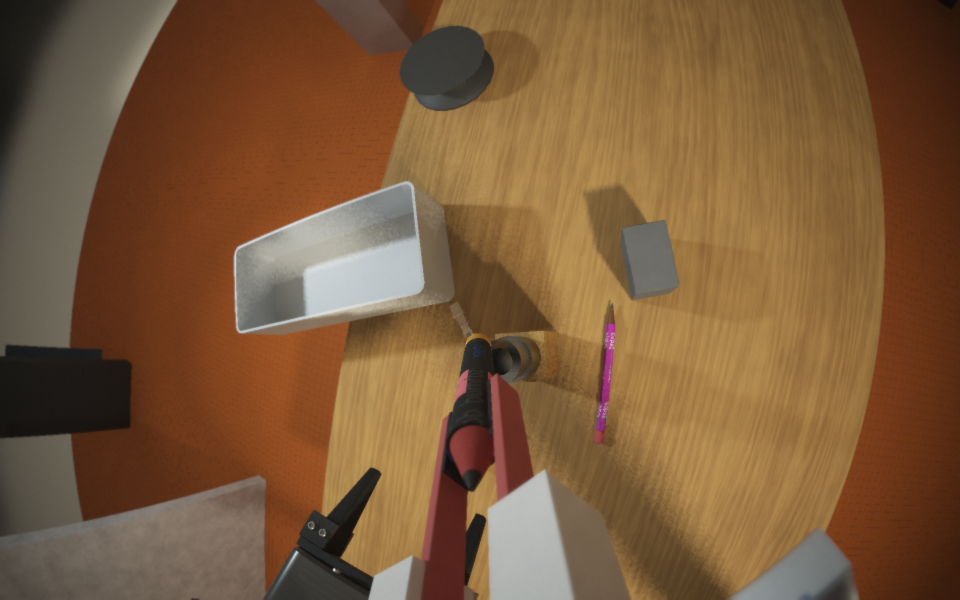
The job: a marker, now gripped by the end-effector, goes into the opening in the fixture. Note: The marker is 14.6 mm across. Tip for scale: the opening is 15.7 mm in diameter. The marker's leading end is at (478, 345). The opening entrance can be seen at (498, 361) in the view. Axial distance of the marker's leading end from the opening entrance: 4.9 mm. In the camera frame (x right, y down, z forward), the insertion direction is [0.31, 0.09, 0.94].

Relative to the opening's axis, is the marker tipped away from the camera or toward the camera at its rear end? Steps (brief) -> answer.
Leading end at (478, 345)
50 mm back along its center line: (477, 369)
If it were straight, that would be at (442, 347)
The difference has a component of 29.0 px toward the camera
At about 2.11 px/mm, that's 29.0 / 2.11 = 13.7 mm
Its rear end leans asin(13.7 / 50) = 16° that way, so its leading end points away from the camera
Answer: Toward
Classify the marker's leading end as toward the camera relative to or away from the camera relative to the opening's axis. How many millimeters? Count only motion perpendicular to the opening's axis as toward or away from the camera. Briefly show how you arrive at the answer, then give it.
Leading end at (478, 345), opening at (498, 361)
Gap along the axis ≈ 4.9 mm
Pushed straight in, it lands at (481, 345)
Its miss has a component of 15.8 px away from the camera
Scale that way ≈ 1.68 px/mm
Offset = 15.8 / 1.68 = 9.4 mm
Answer: Away, 9.4 mm
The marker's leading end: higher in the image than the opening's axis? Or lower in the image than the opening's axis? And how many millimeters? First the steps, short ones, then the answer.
Leading end at (478, 345), opening at (498, 361)
Gap along the axis ≈ 4.9 mm
Pushed straight in, it lands at (481, 345)
Its miss has a component of 18.4 px up in the image
Scale that way ≈ 1.75 px/mm
Offset = 18.4 / 1.75 = 10.5 mm
Answer: Higher, 10.5 mm
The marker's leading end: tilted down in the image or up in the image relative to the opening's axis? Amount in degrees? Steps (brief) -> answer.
Leading end at (478, 345)
50 mm back along its center line: (477, 369)
If it were straight, that would be at (442, 347)
The difference has a component of 26.4 px down in the image
At about 2.26 px/mm, that's 26.4 / 2.26 = 11.7 mm
Its rear end leans asin(11.7 / 50) = 14° that way, so its leading end points up in the image
Answer: Up, 14°
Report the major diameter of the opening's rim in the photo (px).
28 px
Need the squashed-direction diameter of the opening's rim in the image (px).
26 px
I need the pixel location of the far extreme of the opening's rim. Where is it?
(485, 363)
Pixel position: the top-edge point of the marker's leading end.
(477, 334)
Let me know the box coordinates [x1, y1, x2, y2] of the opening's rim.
[485, 348, 512, 375]
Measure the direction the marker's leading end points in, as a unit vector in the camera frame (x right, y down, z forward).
[0.01, -0.10, 0.99]
